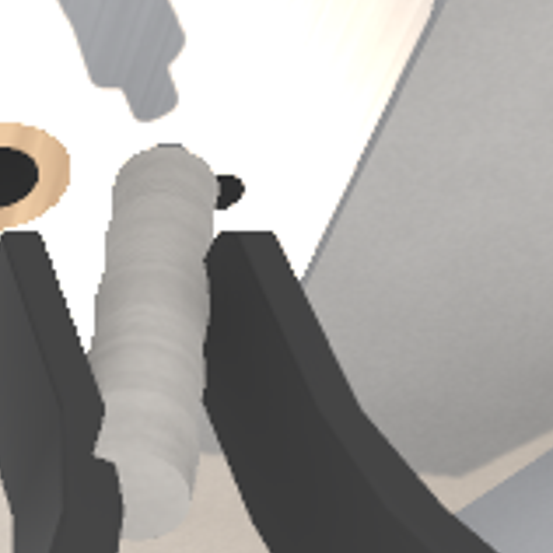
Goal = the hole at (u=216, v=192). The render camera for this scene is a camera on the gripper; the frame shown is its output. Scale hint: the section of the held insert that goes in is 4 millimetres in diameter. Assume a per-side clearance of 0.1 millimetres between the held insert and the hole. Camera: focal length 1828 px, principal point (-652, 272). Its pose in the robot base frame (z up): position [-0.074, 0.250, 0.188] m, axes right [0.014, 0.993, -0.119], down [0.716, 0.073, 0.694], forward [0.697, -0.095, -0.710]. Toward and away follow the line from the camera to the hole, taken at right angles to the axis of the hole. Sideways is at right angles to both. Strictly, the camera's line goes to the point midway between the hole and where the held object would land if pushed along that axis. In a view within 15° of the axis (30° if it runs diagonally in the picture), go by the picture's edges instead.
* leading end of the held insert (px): (168, 162)
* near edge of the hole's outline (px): (210, 175)
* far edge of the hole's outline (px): (221, 209)
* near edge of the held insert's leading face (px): (162, 140)
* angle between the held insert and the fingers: 26 degrees
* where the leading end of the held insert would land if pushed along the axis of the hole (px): (160, 137)

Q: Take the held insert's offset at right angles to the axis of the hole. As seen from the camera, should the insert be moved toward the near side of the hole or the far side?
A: far

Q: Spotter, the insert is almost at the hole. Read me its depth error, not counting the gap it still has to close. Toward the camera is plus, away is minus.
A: +7.9 mm

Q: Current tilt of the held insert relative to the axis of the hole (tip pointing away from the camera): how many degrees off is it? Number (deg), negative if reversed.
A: 17

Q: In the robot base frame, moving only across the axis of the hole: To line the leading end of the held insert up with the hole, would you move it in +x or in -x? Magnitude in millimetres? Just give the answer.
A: +x, 5.6 mm

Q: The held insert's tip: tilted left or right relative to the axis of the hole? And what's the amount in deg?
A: right, 10 degrees

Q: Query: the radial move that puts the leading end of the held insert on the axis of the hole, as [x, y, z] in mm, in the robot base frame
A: [5.6, 6.2, 0.0]

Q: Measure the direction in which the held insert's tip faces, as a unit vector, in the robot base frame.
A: [0.17, 0.28, -0.94]

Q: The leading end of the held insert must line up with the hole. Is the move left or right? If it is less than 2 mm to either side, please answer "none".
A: right

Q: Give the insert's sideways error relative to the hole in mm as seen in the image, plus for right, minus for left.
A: -2.8 mm

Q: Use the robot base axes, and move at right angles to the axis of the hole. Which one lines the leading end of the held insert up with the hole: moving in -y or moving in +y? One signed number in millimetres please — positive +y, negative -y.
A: 6.2
